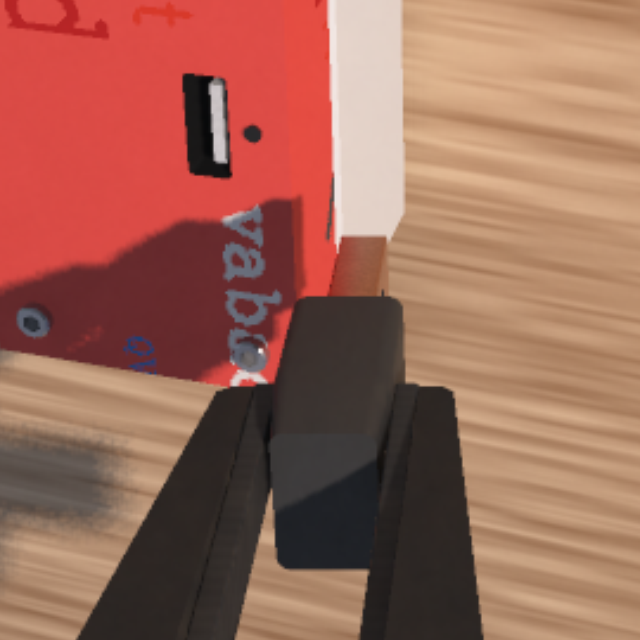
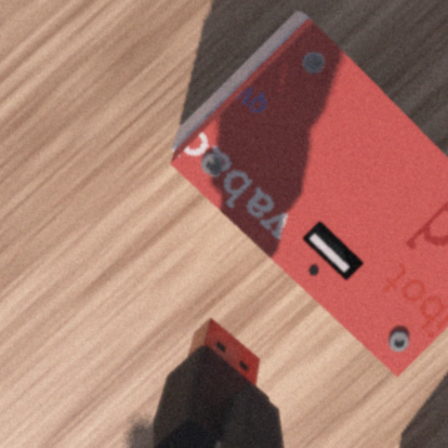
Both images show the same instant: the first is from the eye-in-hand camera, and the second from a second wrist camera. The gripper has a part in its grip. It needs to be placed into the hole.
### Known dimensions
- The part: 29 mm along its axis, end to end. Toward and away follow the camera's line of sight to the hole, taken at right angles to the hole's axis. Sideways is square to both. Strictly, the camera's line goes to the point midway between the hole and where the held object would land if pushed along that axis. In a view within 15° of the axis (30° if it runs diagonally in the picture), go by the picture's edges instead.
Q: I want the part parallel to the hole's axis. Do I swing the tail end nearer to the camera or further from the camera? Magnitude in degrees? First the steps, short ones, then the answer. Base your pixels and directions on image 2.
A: Leading end at x=227, y=345
20 mm back along its center line: x=212, y=419
If it were straight, that would be at x=227, y=398
The difference has a component of 18.8 px further from the camera
At about 6.13 px/mm, that's 18.8 / 6.13 = 3.1 mm
Its tail end leans asin(3.1 / 20) = 9° that way, so its leading end points nearer to the camera
Answer: nearer, 9 degrees
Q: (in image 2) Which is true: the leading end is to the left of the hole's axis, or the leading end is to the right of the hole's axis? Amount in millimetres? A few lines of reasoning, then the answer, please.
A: Leading end at x=227, y=345, hole at x=333, y=250
Gap along the axis ≈ 15.0 mm
Pushed straight in, it lands at x=227, y=313
Its miss has a component of 115.0 px to the left
Scale that way ≈ 5.21 px/mm
Offset = 115.0 / 5.21 = 22.1 mm
Answer: left, 22.1 mm
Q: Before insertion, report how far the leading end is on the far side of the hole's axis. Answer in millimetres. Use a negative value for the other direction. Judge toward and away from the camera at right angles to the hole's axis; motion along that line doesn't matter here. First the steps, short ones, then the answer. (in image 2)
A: Image 2: leading end at x=227, y=345, hole at x=333, y=250
Image 1: leading end at x=366, y=287, hole at x=207, y=126
Let g be the gap along the axis, d the offset away from image 2's camera, and s the offset to the right in image 2
s ≈ -22.1 mm
In image 2 it looks 8.4 mm out along the axis: 0.32 g + 0.93 d + 0.19 s = 8.4
In image 1 it looks 2.8 mm out along the axis: 0.63 g - 0.78 d + 0.01 s = 2.8
Solving: g = 15.1 mm, d = 8.3 mm
Answer: 8.3
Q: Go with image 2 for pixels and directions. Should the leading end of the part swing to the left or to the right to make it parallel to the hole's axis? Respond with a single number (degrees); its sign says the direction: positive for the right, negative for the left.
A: -8
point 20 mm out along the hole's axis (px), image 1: x=122, y=232
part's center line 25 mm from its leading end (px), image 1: x=332, y=464
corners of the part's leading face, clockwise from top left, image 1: x=340, y=234, x=387, y=234, x=390, y=339, x=345, y=339
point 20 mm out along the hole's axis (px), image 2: x=347, y=286
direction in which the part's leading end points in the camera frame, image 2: [0.00, -0.29, 0.96]
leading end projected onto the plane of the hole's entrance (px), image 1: x=410, y=202
